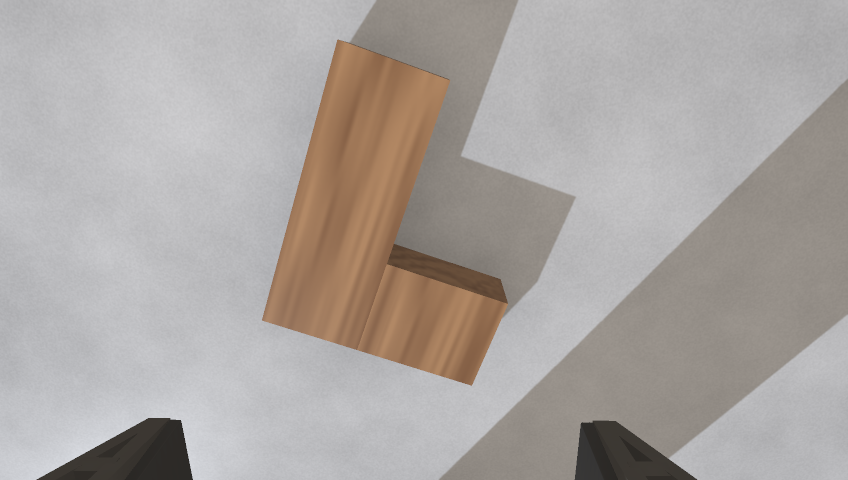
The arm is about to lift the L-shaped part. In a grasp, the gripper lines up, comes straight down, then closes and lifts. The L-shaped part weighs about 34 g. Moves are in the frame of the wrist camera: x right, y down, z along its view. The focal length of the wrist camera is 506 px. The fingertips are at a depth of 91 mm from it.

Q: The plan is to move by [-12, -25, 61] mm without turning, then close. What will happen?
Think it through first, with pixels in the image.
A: Open fingertips: [243, 286] and [475, 286]
Their height above the table: 6 mm
Way in: a finger hits the L-shaped part at [480, 294].
Answer: A finger hits the L-shaped part on the way in.
